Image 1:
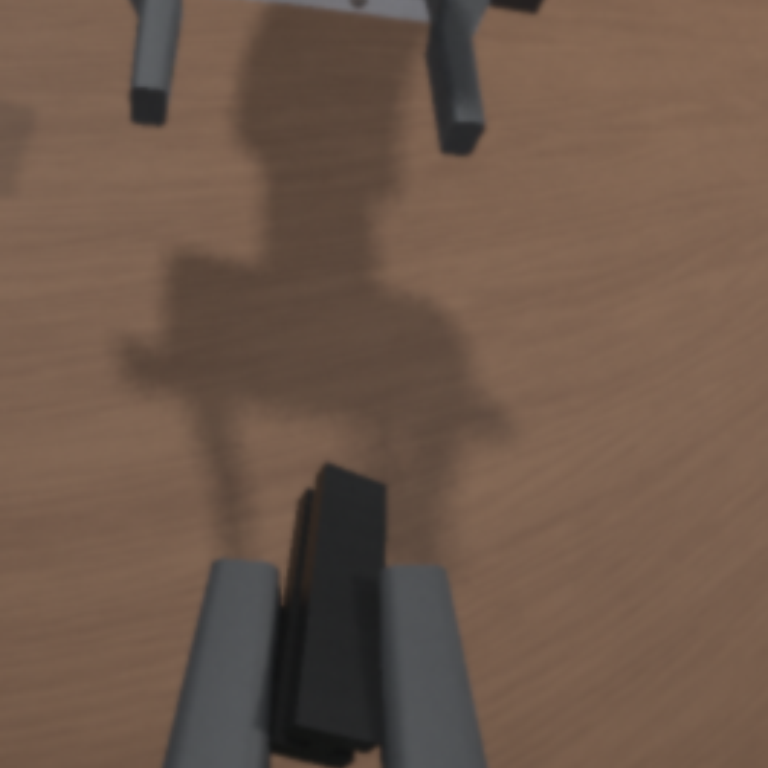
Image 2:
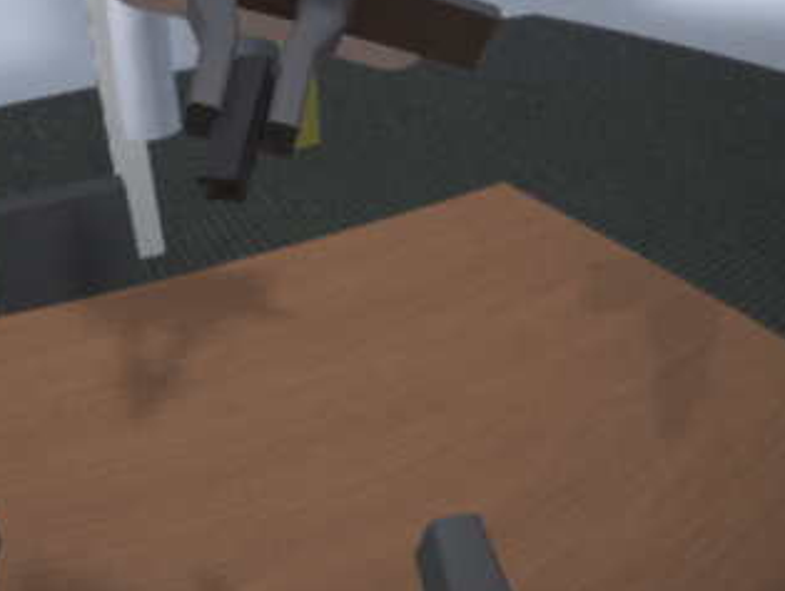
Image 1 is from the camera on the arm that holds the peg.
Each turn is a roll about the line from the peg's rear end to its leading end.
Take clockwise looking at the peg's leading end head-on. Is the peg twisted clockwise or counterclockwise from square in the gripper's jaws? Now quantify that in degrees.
counterclockwise, 25°
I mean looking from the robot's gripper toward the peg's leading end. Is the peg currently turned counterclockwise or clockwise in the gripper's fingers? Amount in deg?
clockwise, 25°
